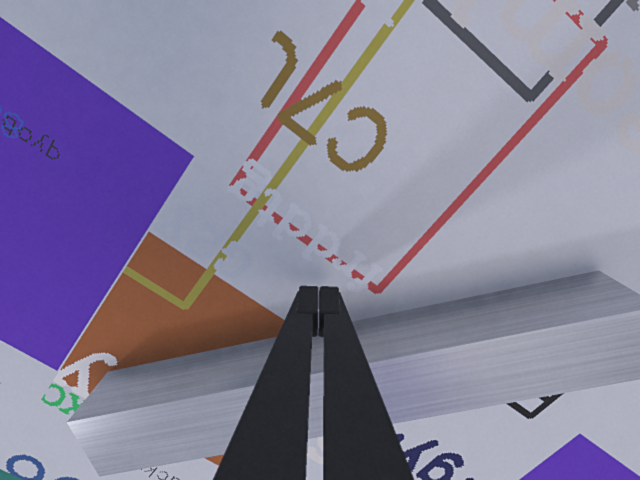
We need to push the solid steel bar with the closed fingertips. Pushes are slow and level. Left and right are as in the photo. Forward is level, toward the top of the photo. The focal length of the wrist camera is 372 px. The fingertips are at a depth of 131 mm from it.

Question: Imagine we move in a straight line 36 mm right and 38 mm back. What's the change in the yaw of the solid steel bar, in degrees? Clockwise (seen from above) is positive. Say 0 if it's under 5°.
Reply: 16

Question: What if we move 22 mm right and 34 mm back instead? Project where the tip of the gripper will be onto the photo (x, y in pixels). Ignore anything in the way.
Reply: (376, 378)
